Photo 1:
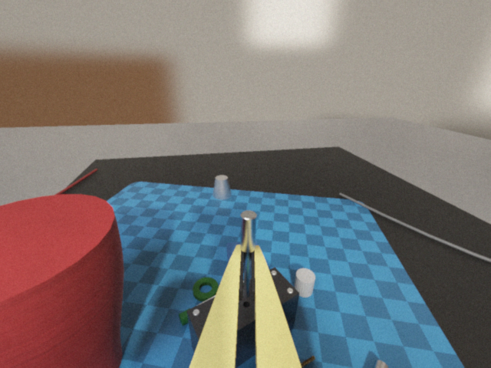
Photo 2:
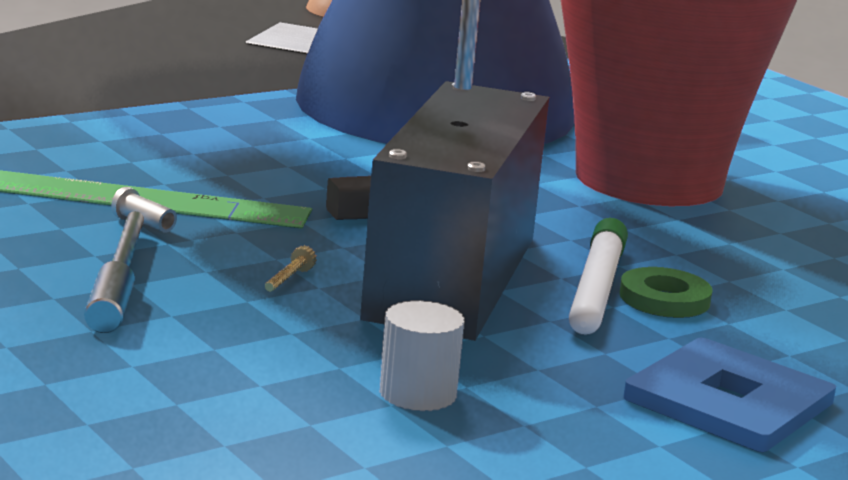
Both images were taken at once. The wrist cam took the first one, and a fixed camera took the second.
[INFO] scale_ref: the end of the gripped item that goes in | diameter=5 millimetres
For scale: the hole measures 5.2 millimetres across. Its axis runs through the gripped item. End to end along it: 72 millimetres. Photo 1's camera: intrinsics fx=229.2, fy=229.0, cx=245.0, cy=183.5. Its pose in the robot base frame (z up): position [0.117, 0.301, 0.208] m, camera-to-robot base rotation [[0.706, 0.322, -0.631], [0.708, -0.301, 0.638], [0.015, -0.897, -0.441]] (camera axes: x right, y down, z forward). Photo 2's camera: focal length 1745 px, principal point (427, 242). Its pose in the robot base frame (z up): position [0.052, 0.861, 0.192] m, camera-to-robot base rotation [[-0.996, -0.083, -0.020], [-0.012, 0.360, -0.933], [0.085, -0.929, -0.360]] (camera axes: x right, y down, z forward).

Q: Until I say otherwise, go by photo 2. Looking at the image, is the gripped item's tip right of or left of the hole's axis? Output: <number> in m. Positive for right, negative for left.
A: 0.000
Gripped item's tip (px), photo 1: (246, 294)
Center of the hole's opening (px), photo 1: (246, 304)
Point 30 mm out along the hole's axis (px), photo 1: (247, 276)
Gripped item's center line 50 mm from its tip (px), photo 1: (247, 242)
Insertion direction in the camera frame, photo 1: [-0.02, 0.90, 0.44]
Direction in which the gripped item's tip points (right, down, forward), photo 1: [-0.02, 0.90, 0.44]
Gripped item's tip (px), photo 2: (462, 86)
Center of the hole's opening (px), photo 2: (459, 123)
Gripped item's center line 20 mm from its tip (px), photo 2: (469, 17)
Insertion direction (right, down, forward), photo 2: [-0.08, 0.93, 0.36]
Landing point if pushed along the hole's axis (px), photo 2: (459, 123)
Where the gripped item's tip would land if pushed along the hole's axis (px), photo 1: (246, 304)
